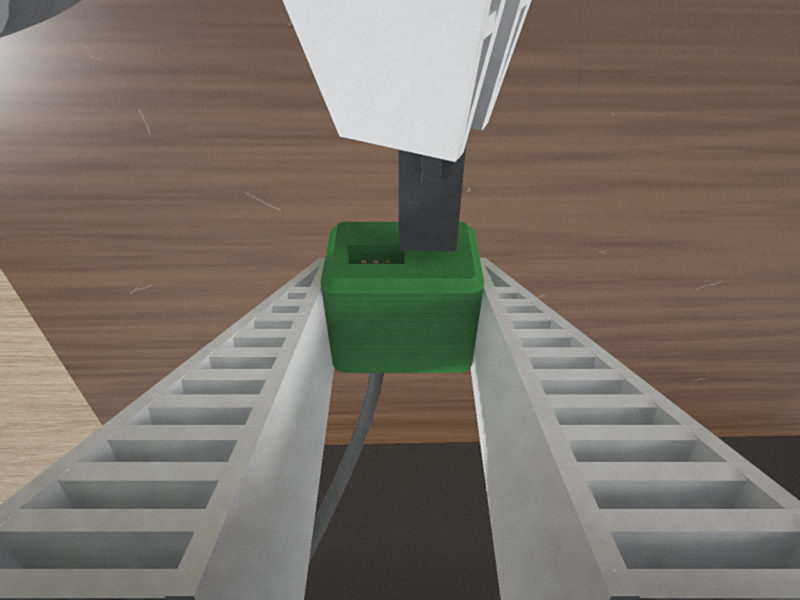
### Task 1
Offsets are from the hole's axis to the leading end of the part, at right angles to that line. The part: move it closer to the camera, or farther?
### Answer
Farther

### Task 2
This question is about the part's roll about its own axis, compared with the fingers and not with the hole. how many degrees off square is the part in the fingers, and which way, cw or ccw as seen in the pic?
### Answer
25° ccw

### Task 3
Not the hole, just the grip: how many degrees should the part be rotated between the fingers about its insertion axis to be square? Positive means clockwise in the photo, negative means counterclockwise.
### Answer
25°

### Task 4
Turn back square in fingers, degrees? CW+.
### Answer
+25°

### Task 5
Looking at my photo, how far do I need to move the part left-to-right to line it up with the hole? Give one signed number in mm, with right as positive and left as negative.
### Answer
-8.5 mm

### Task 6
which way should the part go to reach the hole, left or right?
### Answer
left

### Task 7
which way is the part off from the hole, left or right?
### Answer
right
